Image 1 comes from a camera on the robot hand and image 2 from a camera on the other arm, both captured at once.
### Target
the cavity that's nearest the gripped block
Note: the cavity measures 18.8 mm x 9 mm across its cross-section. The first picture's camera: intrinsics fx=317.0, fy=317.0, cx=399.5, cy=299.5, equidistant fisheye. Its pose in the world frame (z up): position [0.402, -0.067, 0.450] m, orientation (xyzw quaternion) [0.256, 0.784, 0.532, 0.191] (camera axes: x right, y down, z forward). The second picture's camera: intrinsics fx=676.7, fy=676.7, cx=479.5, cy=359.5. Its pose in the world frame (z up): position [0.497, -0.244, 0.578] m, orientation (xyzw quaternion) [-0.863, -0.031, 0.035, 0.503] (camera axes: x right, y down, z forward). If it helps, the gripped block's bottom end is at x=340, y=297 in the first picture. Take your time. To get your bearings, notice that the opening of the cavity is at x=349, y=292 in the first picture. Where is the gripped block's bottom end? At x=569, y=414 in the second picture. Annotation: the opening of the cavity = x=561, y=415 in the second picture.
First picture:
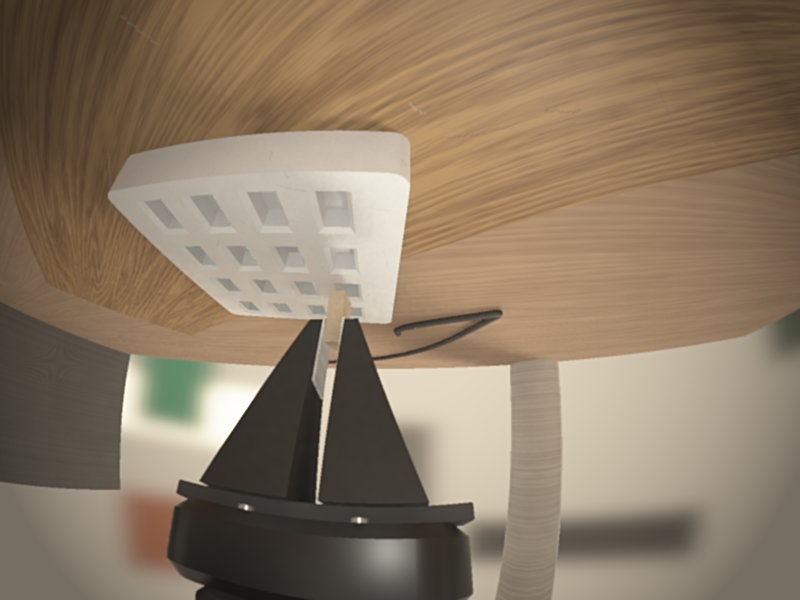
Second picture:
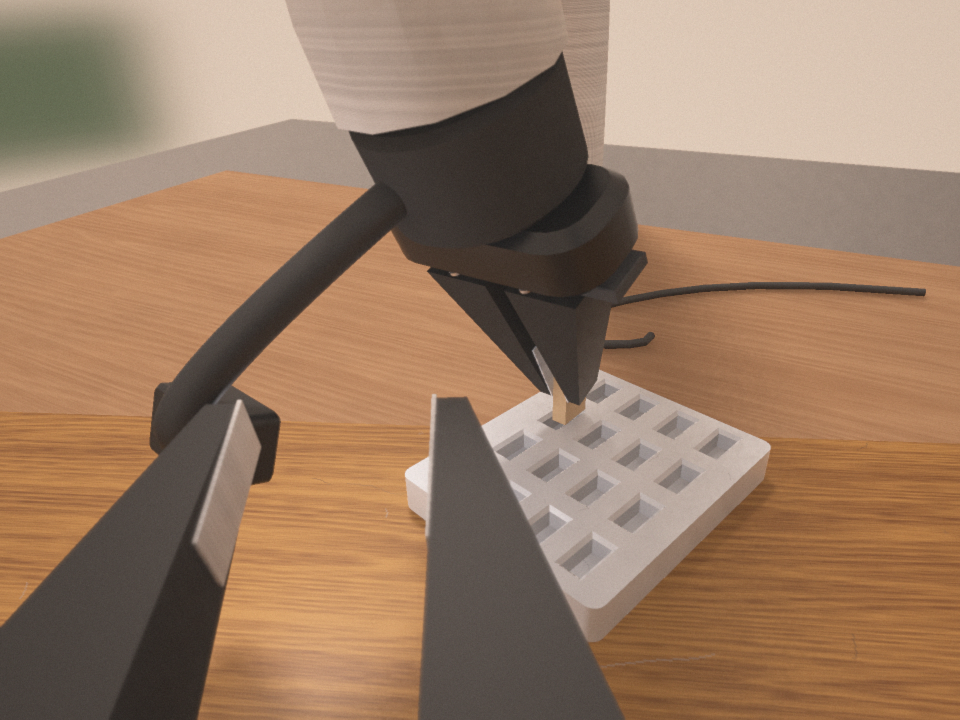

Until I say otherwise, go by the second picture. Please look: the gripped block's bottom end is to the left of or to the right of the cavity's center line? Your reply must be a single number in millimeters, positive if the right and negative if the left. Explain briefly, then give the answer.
Leading end at x=569, y=414, cavity at x=561, y=415
Gap along the axis ≈ 2.1 mm
Pushed straight in, it lands at x=568, y=418
Its miss has a component of 7.2 px to the right
Scale that way ≈ 2.1 px/mm
Offset = 7.2 / 2.1 = 3.4 mm
Final answer: 3.4
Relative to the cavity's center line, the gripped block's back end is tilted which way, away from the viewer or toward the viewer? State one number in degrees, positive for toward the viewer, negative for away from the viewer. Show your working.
Leading end at x=569, y=414
10 mm back along its center line: x=569, y=397
If it were straight, that would be at x=569, y=397
The difference has a component of 0.0 px toward the viewer
At about 1.15 px/mm, that's 0.0 / 1.15 = 0.0 mm
Its back end leans asin(0.0 / 10) = 0° that way
Final answer: 0
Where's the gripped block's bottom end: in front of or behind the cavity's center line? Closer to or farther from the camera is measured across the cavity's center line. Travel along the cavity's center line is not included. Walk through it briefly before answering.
The second picture: leading end at x=569, y=414, cavity at x=561, y=415
The first picture: leading end at x=340, y=297, cavity at x=349, y=292
Let g be the gap along the axis, d the offset away from the second picture's camera, and s the offset to the right in the second picture
s ≈ 3.4 mm
In the second picture it looks 0.7 mm out along the axis: 0.83 g + 0.56 d = 0.7
In the first picture it looks -3.8 mm across the axis (right is positive): 0.71 d - 0.7 s = -3.8
Solving: g = 2.2 mm, d = -2.0 mm
Final answer: in front
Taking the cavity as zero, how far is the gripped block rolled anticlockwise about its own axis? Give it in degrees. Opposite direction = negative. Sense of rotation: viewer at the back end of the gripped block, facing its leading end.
5
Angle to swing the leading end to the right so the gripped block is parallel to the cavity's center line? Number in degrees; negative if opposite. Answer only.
0
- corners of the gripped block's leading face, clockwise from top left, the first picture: x=329, y=290, x=344, y=290, x=351, y=303, x=337, y=303
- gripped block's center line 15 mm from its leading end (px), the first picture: x=338, y=327
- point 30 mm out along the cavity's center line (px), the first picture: x=344, y=354
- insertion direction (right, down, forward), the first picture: [0.03, -0.93, 0.36]
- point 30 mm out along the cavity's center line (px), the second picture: x=563, y=361
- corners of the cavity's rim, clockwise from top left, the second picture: x=541, y=420, x=566, y=404, x=581, y=411, x=556, y=427
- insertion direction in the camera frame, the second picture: [0.03, 0.87, 0.49]
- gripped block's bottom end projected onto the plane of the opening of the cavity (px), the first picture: x=341, y=293
